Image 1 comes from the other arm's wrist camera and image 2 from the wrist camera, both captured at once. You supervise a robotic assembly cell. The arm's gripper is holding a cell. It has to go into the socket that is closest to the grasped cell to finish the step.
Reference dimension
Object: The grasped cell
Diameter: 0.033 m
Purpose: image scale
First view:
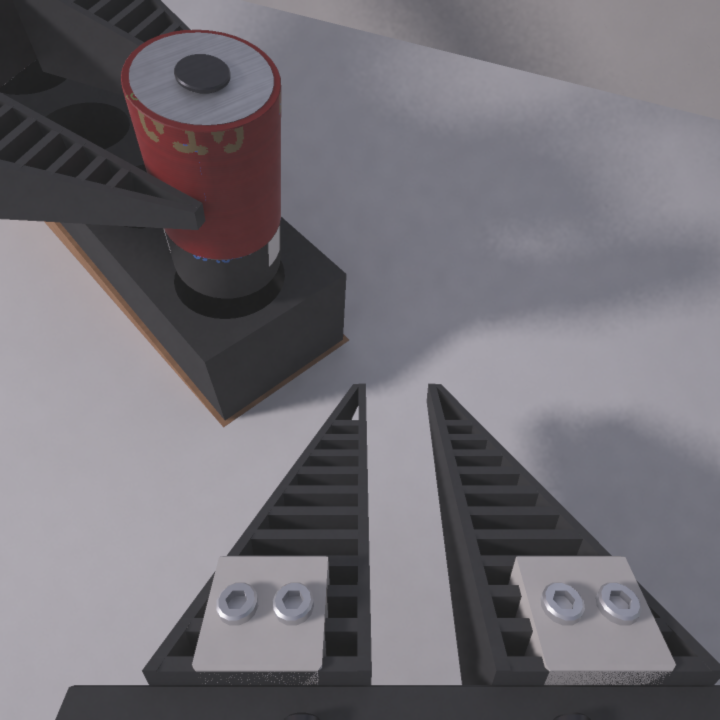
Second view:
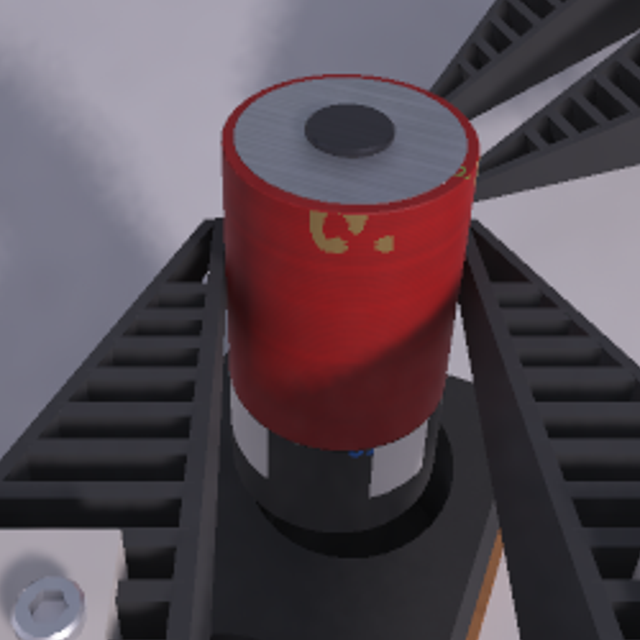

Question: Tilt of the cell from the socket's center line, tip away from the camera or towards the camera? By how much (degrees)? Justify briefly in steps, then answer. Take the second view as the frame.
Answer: Tip at (332, 446)
50 mm back along its center line: (345, 203)
If it were straight, that would be at (320, 233)
The difference has a component of 31.2 px away from the camera
At about 5.3 px/mm, that's 31.2 / 5.3 = 5.9 mm
Its rear end leans asin(5.9 / 50) = 7° that way, so its tip points towards the camera
Answer: Towards, 7°
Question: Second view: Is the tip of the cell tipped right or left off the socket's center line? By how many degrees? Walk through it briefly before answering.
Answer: Tip at (332, 446)
50 mm back along its center line: (345, 203)
If it were straight, that would be at (320, 233)
The difference has a component of 26.8 px right
At about 7.58 px/mm, that's 26.8 / 7.58 = 3.5 mm
Its rear end leans asin(3.5 / 50) = 4° that way, so its tip points left
Answer: Left, 4°
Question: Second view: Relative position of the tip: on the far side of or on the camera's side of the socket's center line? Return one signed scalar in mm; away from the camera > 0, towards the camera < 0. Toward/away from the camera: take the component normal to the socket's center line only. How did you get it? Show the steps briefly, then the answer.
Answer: The second view: tip at (332, 446), socket at (349, 458)
The first view: tip at (228, 255), socket at (230, 276)
Let g be the gap along the axis, d the offset away from the second view's camera, and s the offset to the right in the second view
s ≈ -2.7 mm
In the second view it looks 2.1 mm out along the axis: 0.52 g + 0.85 d + 0.01 s = 2.1
In the first view it looks 6.4 mm out along the axis: 0.68 g - 0.47 d - 0.55 s = 6.4
Solving: g = 6.3 mm, d = -1.3 mm
Answer: -1.3
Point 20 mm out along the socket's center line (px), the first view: (219, 229)
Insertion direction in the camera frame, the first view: [-0.06, 0.55, 0.83]
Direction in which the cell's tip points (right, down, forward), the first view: [-0.14, 0.45, 0.88]
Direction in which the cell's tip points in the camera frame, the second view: [0.00, 0.82, 0.57]
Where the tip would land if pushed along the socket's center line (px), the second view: (333, 466)
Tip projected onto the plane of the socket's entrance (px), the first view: (230, 269)
